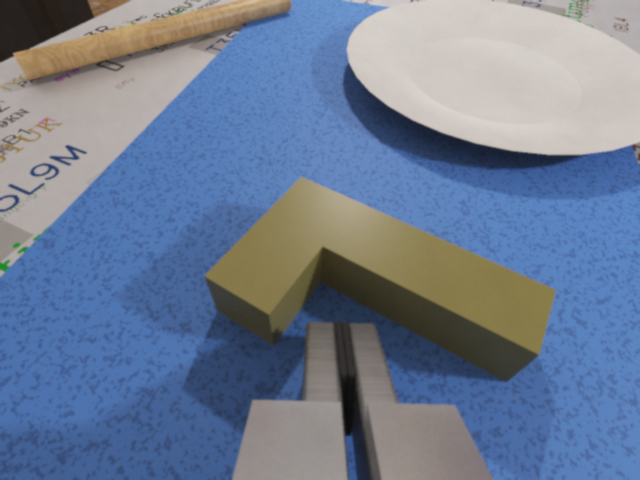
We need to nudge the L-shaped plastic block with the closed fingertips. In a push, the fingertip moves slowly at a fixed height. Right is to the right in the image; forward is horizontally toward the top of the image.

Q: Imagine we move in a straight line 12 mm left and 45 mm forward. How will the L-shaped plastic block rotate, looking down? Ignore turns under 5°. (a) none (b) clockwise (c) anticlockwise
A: b
